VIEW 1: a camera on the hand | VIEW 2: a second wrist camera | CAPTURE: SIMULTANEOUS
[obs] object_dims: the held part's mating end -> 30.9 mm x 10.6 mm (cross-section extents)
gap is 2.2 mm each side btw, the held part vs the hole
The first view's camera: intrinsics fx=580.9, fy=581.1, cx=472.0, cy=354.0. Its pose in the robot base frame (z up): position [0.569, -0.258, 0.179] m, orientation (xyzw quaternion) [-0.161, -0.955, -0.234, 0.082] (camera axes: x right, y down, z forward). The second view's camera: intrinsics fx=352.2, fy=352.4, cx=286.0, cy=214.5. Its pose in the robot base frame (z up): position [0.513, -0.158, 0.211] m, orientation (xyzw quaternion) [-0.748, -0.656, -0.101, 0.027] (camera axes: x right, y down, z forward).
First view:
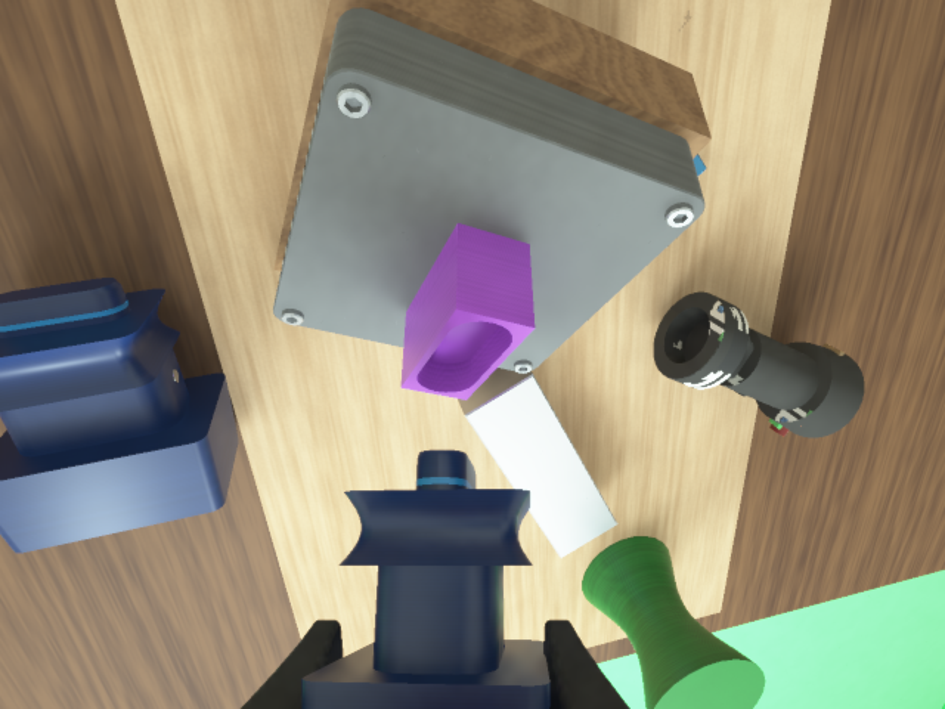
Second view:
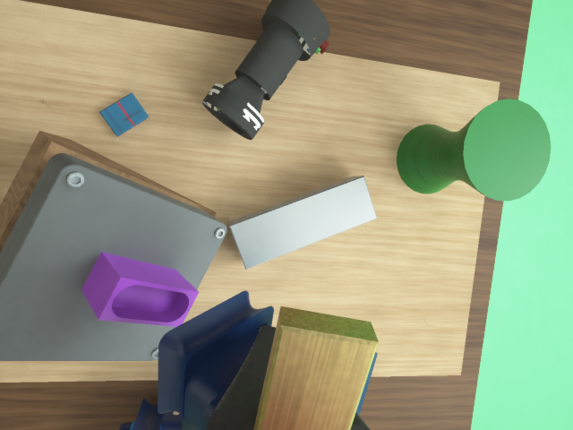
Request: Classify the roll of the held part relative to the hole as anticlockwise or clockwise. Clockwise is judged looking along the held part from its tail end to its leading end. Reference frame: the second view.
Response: Anticlockwise

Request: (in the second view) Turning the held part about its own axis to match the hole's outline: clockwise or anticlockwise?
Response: Clockwise

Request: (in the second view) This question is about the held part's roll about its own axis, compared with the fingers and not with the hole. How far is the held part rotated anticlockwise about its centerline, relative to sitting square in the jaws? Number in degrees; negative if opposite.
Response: 5

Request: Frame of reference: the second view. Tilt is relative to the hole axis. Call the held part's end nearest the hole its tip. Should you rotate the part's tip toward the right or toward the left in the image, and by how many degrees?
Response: Toward the right, 9°

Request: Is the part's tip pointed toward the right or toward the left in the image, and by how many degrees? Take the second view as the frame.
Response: Toward the left, 9°

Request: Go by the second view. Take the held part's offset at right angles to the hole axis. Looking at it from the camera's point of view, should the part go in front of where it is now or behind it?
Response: front

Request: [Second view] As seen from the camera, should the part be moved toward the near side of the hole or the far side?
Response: near

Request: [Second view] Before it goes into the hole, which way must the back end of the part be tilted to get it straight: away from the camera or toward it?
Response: The back end must be tilted 6° toward the camera.

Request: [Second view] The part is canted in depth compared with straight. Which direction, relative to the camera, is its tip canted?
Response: Toward the camera
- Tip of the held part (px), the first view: (448, 461)
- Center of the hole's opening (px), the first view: (461, 360)
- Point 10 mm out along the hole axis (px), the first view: (461, 398)
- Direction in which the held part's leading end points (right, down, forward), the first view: [0.00, -0.94, 0.34]
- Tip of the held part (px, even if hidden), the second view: (192, 336)
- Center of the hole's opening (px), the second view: (153, 304)
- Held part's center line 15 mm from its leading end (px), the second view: (218, 357)
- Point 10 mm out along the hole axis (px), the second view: (163, 317)
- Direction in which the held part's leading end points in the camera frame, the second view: [-0.78, -0.33, 0.53]
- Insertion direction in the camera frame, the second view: [-0.66, -0.34, 0.66]
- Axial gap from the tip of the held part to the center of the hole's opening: 23 mm
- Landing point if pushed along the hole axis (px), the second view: (167, 307)
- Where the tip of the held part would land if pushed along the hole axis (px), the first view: (450, 373)

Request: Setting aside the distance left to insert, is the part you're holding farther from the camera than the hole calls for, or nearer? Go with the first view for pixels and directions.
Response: Farther

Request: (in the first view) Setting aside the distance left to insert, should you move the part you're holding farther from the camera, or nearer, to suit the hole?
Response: Nearer
